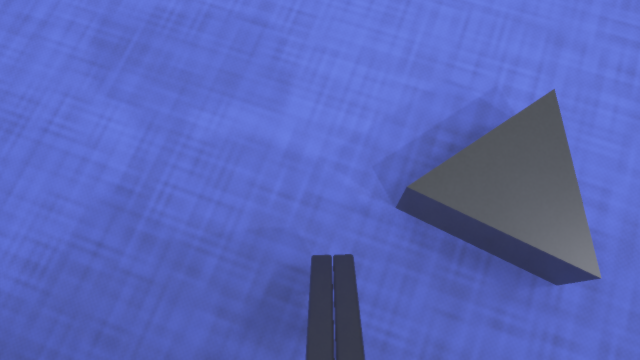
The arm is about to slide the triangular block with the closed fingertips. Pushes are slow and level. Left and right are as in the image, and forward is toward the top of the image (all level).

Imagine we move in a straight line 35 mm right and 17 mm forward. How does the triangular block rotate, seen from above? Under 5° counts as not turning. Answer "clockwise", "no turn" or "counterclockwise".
clockwise

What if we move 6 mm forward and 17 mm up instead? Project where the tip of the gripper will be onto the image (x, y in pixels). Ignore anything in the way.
(332, 241)
